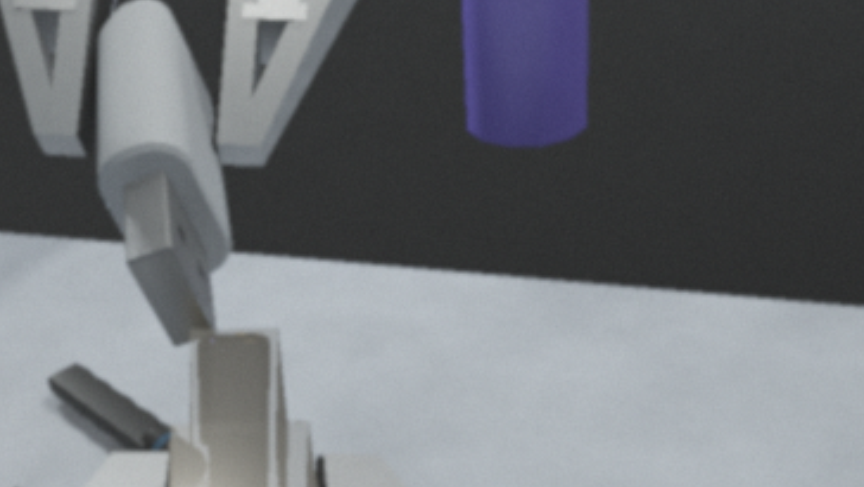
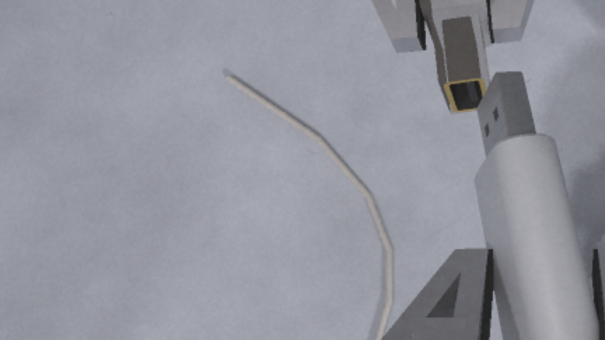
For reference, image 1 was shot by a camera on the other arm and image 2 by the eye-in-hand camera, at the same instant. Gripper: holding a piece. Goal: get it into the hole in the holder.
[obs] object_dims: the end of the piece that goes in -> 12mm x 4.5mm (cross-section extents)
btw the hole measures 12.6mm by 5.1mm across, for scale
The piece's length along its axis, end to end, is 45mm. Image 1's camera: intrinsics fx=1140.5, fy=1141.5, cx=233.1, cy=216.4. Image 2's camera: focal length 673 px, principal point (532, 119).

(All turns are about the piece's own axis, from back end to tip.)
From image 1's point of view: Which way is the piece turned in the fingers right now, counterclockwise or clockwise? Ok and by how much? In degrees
19 degrees counterclockwise

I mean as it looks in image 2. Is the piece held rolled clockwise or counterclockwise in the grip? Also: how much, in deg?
19 degrees clockwise

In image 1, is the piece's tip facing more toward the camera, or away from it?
Toward
